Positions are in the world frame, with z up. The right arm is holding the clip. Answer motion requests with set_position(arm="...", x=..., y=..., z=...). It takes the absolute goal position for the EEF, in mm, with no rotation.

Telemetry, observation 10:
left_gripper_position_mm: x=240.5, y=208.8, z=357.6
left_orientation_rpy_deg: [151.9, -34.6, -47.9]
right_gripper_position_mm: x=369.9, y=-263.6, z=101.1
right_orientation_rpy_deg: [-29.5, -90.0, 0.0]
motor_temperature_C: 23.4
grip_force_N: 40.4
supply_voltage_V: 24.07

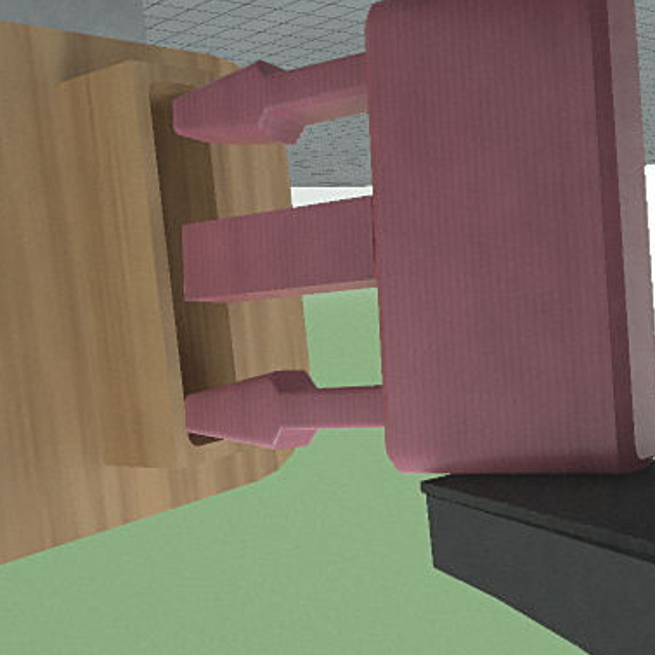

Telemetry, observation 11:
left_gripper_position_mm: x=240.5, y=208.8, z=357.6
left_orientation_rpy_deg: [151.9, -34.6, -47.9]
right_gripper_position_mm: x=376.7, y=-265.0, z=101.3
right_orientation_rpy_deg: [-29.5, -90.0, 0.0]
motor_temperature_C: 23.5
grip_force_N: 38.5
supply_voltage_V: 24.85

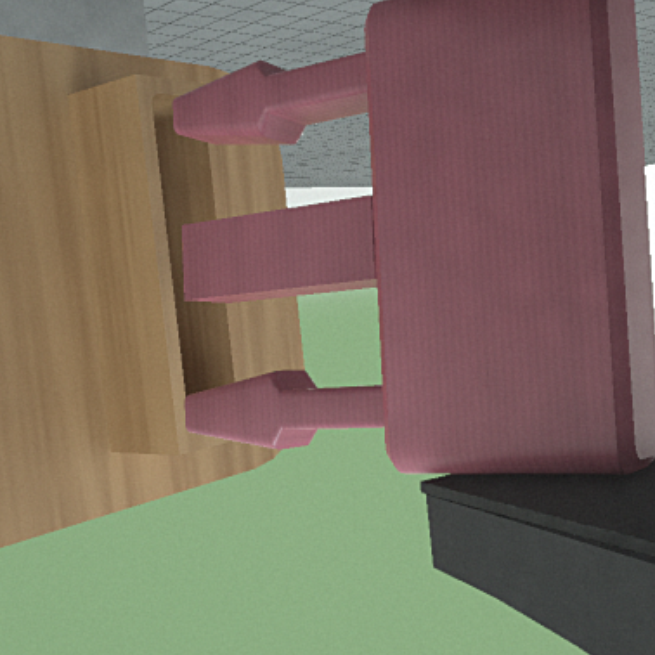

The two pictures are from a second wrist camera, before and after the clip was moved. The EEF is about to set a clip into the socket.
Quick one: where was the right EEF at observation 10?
x=369.9, y=-263.6, z=101.1

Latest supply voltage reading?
24.85 V

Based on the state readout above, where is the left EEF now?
x=240.5, y=208.8, z=357.6
